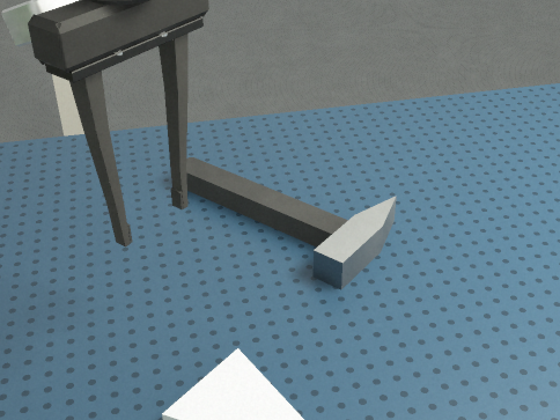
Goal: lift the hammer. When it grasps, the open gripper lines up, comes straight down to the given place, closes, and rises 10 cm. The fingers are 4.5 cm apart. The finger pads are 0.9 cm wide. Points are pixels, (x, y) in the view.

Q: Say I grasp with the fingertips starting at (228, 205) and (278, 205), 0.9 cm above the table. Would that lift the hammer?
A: No.
